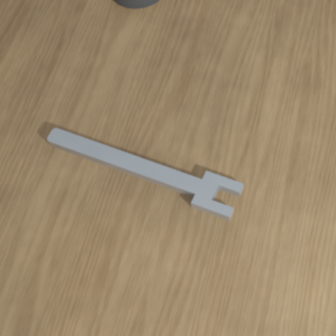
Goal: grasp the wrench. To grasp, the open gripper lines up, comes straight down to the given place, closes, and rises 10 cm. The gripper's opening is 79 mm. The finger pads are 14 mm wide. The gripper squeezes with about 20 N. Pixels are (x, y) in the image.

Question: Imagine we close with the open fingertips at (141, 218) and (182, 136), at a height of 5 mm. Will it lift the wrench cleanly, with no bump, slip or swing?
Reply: Yes
